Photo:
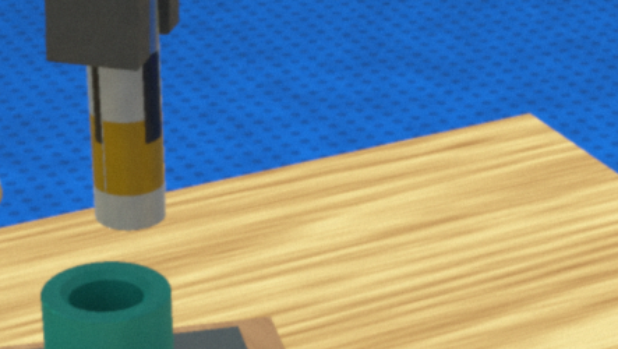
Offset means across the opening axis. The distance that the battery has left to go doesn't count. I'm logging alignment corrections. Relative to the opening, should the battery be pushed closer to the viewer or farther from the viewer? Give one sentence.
It should be pushed closer to the viewer.

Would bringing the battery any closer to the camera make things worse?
No

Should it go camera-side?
Yes.

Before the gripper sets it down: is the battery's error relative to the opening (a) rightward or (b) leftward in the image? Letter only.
a
